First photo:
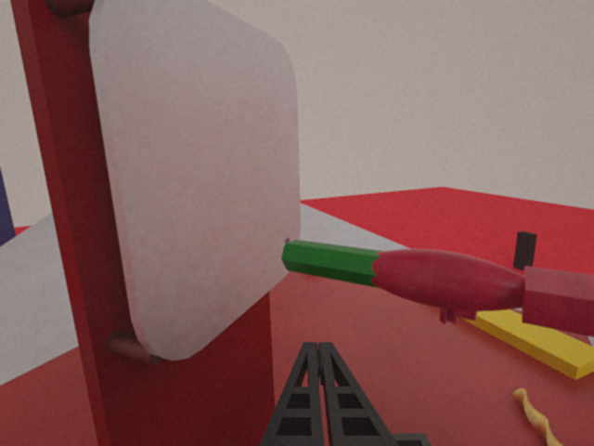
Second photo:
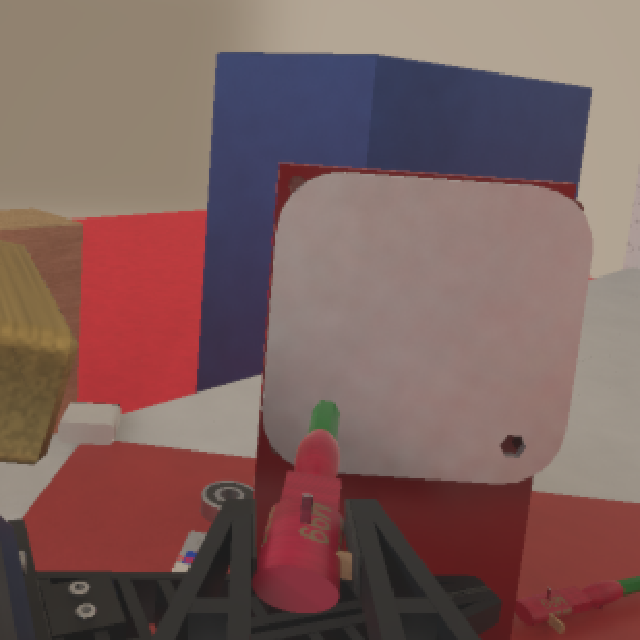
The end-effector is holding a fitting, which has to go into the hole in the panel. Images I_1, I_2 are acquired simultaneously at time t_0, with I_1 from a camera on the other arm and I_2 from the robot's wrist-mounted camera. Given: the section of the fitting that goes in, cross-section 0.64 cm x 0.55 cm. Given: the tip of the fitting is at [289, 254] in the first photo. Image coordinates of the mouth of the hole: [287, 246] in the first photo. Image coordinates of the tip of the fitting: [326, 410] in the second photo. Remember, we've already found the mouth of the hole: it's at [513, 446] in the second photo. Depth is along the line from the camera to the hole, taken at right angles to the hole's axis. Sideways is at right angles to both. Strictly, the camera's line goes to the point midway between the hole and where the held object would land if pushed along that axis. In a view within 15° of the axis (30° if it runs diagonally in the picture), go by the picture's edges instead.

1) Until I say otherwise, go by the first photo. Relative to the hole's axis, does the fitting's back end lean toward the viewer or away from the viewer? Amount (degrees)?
Toward, 9°
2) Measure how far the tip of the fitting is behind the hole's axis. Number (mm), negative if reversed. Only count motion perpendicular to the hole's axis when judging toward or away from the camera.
-58.4
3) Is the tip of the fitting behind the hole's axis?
No
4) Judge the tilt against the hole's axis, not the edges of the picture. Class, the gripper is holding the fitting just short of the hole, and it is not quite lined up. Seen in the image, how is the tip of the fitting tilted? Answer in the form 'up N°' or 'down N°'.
up 2°
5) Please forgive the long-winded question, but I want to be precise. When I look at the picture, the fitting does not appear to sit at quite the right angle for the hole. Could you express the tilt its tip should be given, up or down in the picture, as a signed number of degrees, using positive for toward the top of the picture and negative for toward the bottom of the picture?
-2°
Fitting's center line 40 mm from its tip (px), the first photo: [535, 294]
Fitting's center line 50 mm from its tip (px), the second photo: [307, 517]
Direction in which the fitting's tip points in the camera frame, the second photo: [0.16, -0.14, 0.98]
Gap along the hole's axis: 26.6 mm
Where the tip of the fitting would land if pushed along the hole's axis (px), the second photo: [316, 371]
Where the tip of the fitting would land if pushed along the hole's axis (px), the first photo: [181, 242]
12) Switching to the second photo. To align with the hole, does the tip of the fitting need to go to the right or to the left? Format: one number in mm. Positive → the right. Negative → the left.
37.6
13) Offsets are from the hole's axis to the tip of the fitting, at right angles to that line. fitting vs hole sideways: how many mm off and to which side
37.6 mm, left
